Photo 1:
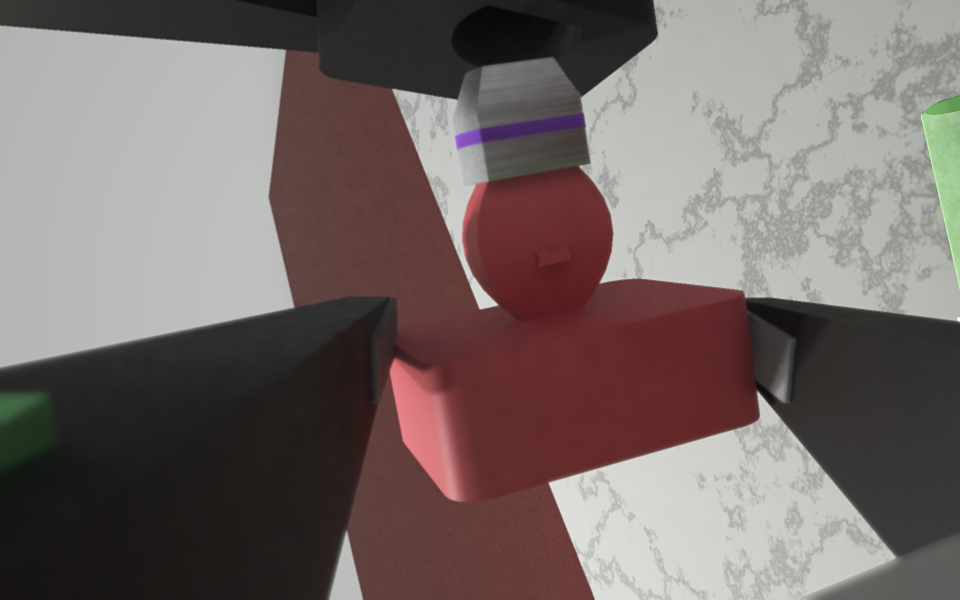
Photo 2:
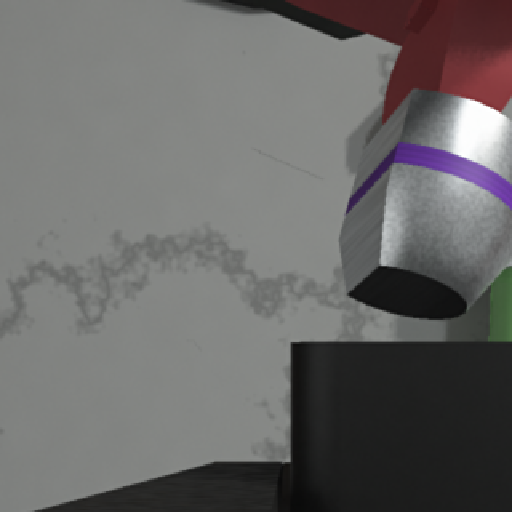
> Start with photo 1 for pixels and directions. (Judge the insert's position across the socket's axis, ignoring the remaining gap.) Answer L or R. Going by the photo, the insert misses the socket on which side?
L
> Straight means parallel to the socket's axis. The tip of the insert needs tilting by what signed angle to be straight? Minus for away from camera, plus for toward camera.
-20°
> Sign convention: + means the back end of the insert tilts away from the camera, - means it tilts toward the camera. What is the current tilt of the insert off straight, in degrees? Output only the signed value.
+20
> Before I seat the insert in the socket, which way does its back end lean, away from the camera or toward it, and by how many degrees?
Away from the camera, by 20 degrees.
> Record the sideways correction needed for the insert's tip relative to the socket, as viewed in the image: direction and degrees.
Right, 4°
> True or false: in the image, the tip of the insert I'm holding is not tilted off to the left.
False
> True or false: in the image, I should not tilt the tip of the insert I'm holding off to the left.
True
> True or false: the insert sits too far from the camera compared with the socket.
False
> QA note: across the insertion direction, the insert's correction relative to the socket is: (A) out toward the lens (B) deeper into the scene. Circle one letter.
B
